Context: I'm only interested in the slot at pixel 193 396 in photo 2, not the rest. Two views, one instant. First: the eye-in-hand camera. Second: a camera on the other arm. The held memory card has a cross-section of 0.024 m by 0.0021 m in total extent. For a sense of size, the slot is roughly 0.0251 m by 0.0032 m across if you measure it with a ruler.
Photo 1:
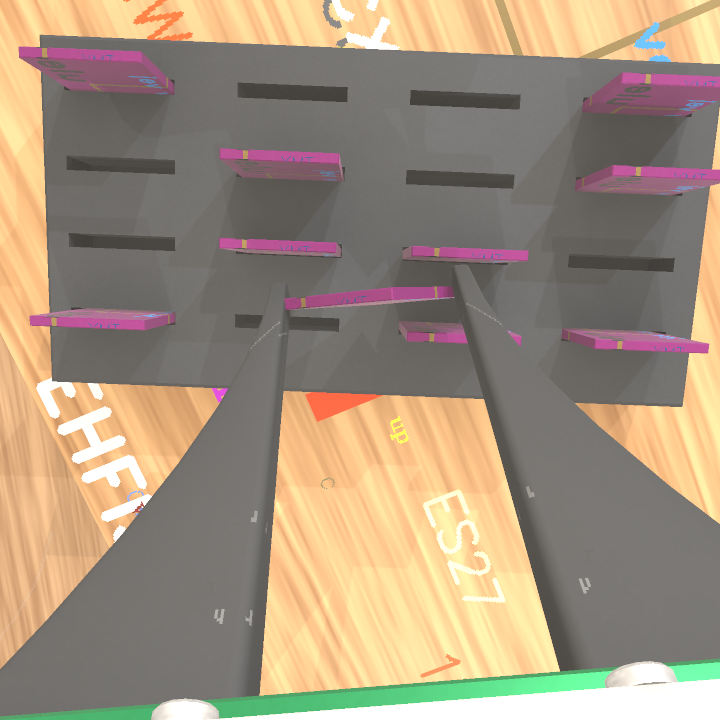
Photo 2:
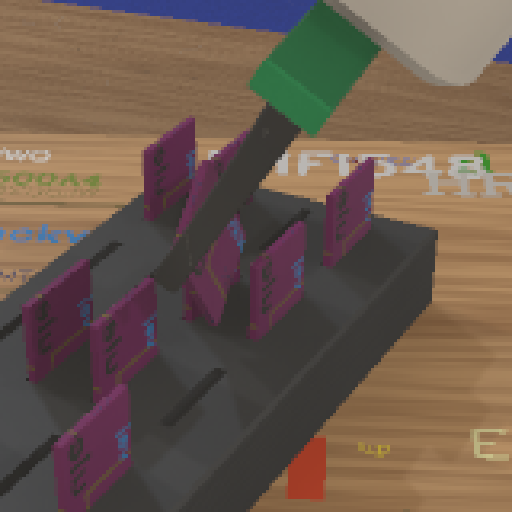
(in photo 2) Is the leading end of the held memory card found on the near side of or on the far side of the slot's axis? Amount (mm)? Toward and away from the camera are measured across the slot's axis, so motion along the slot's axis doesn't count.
30.5 mm to the far side
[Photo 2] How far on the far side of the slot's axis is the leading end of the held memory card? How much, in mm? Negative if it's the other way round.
30.5
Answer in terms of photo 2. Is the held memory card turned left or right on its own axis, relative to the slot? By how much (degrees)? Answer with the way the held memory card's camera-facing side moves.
8° right
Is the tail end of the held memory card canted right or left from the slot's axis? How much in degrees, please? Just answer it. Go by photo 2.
15° left
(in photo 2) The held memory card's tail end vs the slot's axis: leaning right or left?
Left
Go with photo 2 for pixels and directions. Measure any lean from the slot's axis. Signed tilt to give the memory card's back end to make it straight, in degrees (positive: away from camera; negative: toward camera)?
+30°
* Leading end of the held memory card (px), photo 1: (419,296)
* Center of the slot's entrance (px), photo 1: (287,323)
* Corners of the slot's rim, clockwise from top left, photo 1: (235,314), (339,318), (338,331), (234,327)
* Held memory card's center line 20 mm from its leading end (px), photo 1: (370,298)
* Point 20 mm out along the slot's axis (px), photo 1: (275,331)
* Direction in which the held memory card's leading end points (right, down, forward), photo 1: [0.55, -0.11, 0.83]
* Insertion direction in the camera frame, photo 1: [0.00, -0.15, 0.99]
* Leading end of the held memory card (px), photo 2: (228,280)
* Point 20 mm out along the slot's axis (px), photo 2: (192,318)
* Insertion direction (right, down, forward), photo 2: [0.03, 0.78, 0.62]
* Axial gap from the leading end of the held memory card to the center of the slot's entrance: 11.8 mm
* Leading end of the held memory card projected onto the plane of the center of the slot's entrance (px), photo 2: (227,323)
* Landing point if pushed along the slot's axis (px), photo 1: (414,294)
